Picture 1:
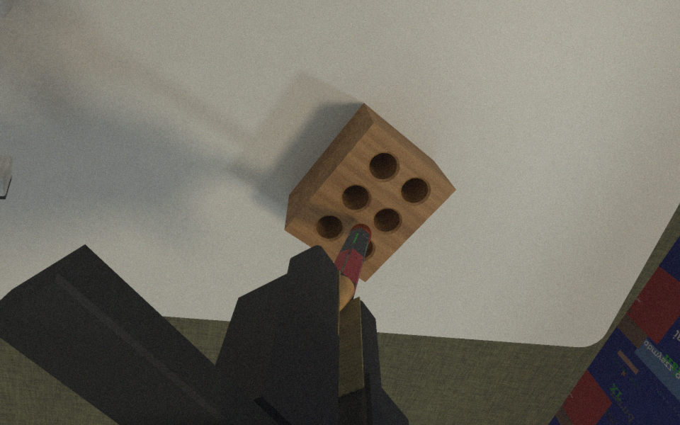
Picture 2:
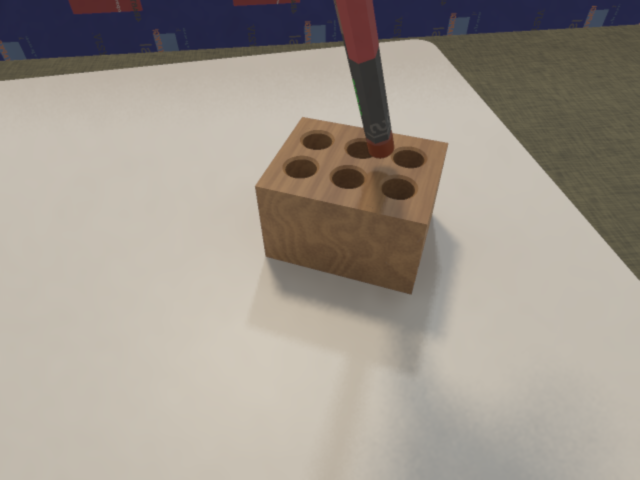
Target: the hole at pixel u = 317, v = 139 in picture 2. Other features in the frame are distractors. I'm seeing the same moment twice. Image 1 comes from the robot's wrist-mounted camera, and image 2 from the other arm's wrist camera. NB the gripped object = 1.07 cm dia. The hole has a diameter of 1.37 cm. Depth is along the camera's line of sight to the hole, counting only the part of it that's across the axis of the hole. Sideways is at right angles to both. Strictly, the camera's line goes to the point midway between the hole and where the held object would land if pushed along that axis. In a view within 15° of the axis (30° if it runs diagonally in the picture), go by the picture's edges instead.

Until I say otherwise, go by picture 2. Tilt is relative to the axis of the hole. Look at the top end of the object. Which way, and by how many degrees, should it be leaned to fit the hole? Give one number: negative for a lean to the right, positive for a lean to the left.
-12°
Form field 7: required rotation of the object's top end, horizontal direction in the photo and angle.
Right, 12°
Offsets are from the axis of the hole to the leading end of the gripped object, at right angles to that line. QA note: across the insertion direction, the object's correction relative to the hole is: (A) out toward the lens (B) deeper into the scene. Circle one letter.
B
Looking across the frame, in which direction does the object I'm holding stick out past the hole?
To the right.
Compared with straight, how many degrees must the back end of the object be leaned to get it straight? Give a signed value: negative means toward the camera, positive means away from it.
+17°
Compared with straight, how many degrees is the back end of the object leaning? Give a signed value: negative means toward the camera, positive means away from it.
-17°
